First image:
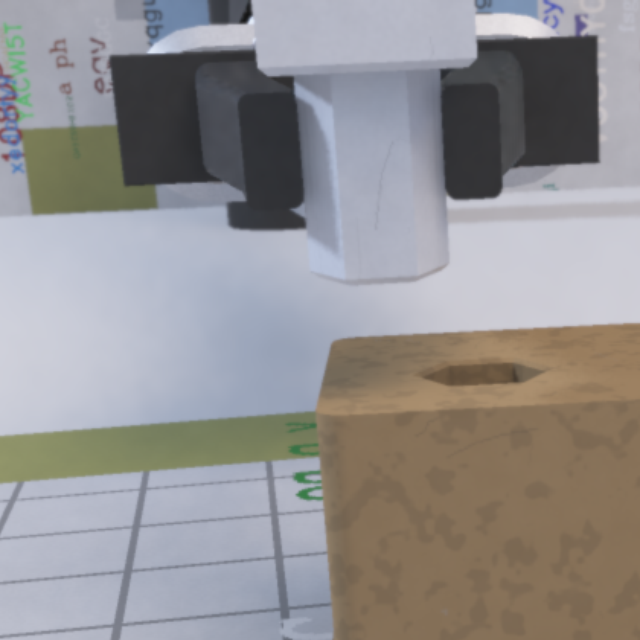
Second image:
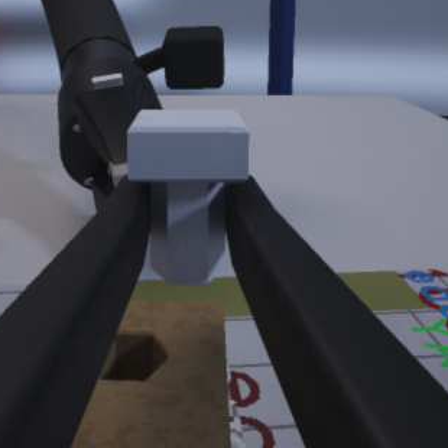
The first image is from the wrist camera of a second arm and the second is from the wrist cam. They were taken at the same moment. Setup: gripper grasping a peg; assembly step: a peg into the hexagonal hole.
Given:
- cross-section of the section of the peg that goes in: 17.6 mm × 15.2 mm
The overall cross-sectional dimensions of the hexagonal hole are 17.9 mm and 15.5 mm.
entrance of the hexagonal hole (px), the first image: (483, 371)
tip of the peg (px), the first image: (380, 273)
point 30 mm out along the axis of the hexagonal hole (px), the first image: (473, 143)
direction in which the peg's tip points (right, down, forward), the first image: [0.04, 0.93, 0.36]
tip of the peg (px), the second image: (187, 271)
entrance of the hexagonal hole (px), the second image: (128, 353)
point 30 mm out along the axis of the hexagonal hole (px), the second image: (125, 227)
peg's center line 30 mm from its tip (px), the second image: (188, 146)
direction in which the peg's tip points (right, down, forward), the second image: [0.00, 0.99, 0.14]
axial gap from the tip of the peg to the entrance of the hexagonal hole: 15.2 mm
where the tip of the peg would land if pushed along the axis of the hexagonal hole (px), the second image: (187, 329)
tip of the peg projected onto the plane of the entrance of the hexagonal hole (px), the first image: (388, 391)

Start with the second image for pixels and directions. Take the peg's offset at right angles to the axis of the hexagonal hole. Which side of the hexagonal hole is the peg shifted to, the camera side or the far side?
The far side, 8.0 mm.

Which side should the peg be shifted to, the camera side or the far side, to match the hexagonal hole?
The camera side, 8.0 mm.

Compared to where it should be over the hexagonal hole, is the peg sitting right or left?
right

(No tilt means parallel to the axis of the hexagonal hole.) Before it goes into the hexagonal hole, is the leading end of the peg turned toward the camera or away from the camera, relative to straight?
toward

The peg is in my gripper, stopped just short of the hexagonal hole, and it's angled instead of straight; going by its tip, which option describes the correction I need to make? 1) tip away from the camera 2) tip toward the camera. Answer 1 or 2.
1
